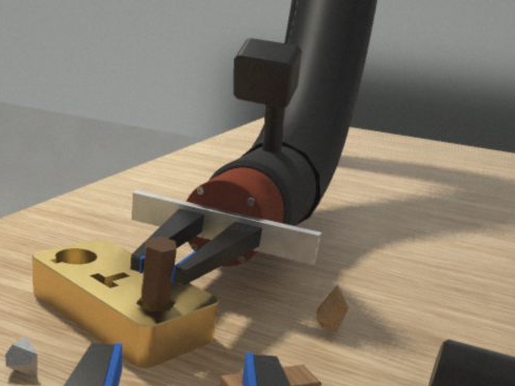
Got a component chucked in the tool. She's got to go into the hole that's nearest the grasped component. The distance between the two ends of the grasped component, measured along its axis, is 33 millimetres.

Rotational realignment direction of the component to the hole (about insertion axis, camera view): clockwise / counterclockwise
clockwise
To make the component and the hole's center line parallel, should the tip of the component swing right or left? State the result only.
right
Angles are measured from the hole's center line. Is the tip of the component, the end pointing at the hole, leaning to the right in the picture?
No
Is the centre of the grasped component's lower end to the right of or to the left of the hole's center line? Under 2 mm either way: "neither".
neither
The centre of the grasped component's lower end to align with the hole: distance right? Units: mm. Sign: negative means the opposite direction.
+1
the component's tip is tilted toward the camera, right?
no
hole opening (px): [156, 302]
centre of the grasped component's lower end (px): [155, 298]
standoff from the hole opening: 3 mm
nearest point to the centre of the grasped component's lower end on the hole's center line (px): [156, 297]
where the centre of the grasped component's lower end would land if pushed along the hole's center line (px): [154, 303]
